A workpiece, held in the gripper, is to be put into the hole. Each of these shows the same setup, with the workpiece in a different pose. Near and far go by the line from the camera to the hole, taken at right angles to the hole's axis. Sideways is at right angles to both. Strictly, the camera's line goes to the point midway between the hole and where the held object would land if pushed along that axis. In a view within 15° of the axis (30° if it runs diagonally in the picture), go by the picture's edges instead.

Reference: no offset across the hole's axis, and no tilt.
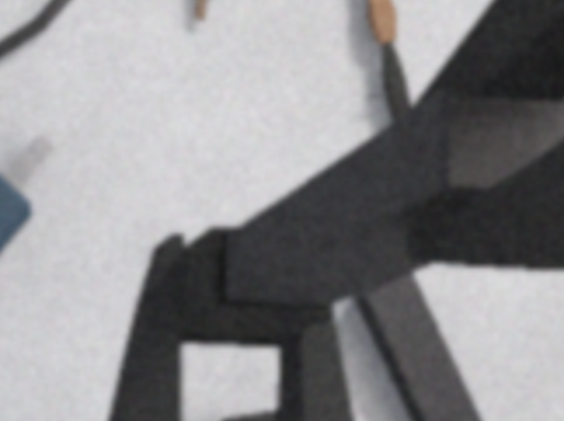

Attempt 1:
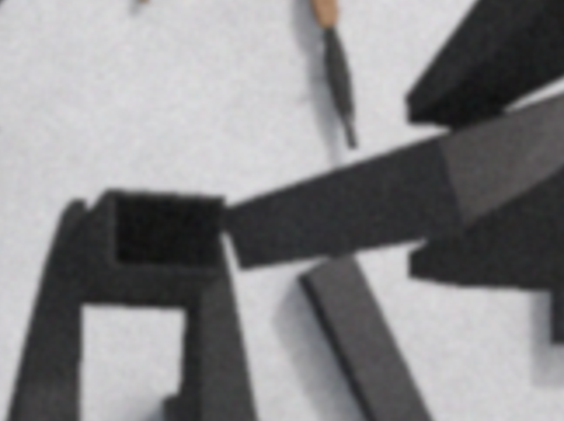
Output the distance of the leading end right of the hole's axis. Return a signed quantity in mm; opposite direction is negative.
+15.1

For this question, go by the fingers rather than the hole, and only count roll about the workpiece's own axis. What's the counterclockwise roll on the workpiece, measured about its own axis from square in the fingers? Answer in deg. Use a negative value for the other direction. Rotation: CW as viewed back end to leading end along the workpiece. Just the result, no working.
+22

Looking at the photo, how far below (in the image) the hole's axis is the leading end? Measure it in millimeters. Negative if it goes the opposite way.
+0.4

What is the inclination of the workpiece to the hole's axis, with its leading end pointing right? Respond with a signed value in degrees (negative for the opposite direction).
0

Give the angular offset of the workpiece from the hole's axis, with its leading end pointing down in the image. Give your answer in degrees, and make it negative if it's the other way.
-7

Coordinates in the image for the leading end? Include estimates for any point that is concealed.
(276, 223)

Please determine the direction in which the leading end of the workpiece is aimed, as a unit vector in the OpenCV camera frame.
[-0.16, -0.01, 0.99]

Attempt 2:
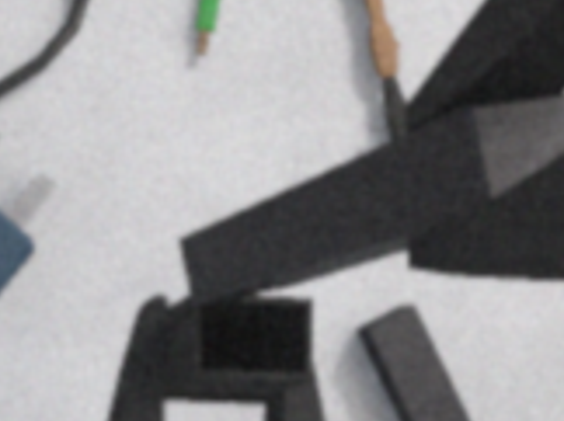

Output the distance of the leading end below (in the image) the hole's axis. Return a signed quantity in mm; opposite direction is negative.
-11.9

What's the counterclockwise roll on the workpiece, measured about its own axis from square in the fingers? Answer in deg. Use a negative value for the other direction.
+14

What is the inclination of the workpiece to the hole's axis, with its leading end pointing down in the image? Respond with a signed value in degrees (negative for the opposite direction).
-5

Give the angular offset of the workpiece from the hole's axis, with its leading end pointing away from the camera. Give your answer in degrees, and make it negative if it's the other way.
-8

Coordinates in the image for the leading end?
(231, 264)

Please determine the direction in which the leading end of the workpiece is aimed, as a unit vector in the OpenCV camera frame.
[-0.31, 0.11, 0.95]

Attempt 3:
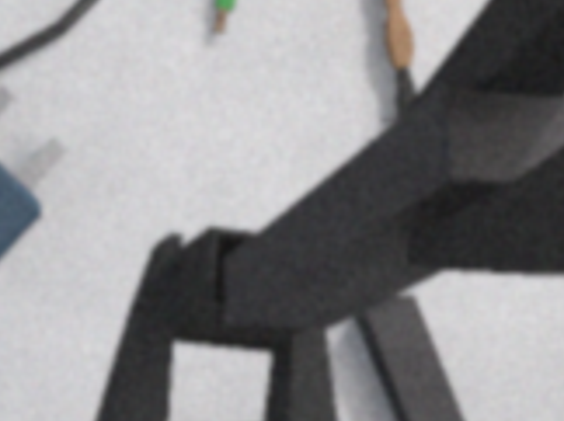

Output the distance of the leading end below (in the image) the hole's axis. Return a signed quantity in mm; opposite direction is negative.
+3.5

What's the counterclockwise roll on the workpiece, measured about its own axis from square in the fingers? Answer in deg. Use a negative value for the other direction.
0

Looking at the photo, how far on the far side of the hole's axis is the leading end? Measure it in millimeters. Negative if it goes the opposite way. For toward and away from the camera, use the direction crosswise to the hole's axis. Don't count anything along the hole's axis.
-2.4

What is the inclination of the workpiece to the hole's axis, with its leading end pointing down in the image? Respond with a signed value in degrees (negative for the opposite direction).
+3

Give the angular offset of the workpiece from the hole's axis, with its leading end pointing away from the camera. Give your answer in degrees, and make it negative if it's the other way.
-2

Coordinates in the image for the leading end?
(276, 294)

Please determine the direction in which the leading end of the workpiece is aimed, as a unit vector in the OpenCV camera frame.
[-0.17, 0.18, 0.97]

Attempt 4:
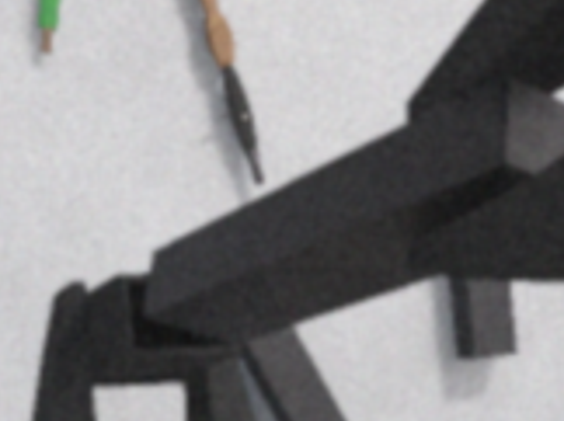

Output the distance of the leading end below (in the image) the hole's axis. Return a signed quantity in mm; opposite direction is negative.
-1.3

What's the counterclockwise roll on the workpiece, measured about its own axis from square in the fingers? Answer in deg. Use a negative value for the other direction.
-11

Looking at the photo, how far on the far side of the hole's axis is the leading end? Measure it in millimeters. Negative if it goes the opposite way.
-1.6

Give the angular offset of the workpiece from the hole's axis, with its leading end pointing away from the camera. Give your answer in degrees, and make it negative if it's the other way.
-10

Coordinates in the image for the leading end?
(193, 299)

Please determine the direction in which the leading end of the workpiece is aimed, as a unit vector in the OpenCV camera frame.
[-0.43, 0.19, 0.88]

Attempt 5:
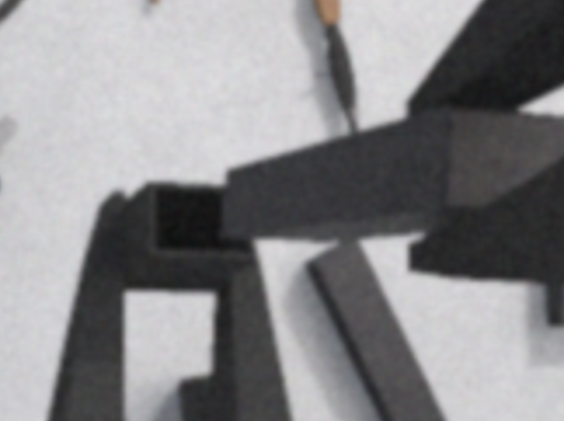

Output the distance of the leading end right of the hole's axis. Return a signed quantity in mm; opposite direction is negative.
+3.3

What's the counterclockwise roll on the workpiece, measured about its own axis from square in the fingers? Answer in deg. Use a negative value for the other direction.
0

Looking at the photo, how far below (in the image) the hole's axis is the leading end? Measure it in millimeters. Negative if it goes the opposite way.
+3.6

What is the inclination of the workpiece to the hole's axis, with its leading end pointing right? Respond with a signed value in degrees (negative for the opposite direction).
0

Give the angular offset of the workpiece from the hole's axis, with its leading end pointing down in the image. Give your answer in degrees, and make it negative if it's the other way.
-10

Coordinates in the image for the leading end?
(273, 206)

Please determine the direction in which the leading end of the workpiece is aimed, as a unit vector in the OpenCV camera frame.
[-0.17, -0.05, 0.98]

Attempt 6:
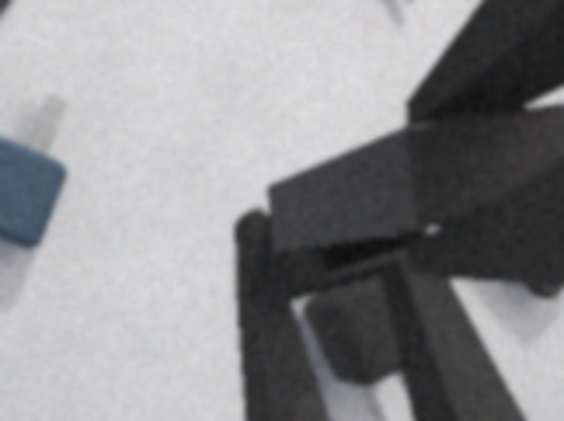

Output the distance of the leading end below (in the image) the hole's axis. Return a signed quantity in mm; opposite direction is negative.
-4.9

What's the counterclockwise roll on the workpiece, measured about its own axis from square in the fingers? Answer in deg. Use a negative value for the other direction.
+10

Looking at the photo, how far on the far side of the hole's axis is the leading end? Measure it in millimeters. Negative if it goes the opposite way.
-7.3

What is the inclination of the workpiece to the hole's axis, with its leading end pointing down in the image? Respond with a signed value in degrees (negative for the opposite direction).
-3

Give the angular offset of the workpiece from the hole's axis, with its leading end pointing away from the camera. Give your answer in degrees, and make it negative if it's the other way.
+7

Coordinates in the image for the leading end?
(322, 211)

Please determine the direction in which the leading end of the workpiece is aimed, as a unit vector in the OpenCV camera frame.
[-0.02, -0.04, 1.00]
